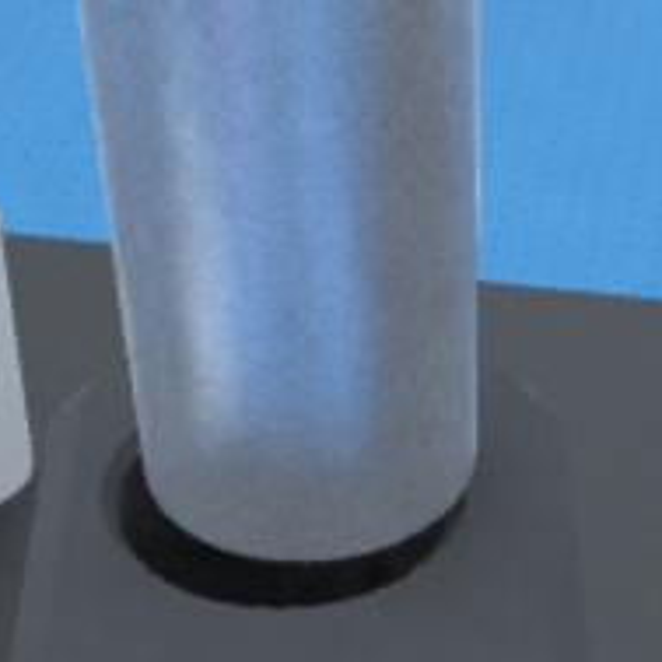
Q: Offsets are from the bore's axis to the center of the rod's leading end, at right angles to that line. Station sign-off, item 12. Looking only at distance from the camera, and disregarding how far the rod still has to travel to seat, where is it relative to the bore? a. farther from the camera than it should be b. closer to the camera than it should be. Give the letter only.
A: a

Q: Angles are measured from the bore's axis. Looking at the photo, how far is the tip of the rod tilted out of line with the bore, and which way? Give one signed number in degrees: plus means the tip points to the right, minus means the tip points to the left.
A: 2°

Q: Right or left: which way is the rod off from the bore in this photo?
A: It's off to the right.
